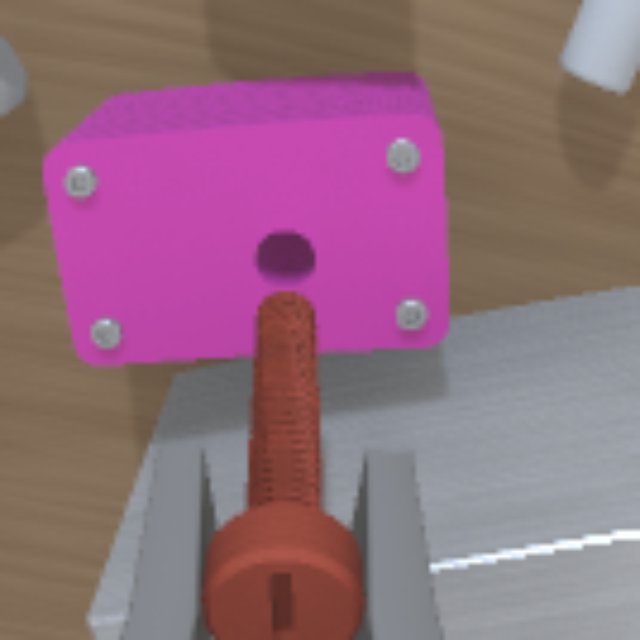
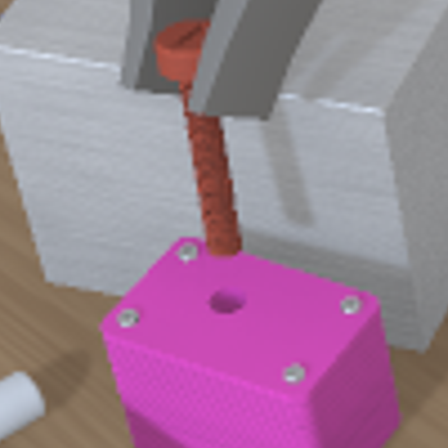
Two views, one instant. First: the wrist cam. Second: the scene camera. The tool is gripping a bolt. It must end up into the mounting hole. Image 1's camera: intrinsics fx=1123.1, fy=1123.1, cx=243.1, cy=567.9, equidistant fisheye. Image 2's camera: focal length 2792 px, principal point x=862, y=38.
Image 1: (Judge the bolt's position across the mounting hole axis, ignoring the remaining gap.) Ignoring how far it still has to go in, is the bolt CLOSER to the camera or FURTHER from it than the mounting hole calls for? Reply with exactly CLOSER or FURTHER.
FURTHER

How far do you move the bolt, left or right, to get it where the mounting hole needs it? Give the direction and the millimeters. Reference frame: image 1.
1.6 mm left

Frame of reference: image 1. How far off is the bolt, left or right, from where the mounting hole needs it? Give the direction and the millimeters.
1.6 mm right

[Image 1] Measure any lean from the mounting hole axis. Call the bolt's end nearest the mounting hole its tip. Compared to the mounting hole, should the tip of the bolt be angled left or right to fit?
Right.

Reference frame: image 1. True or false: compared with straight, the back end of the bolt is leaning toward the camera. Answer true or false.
false
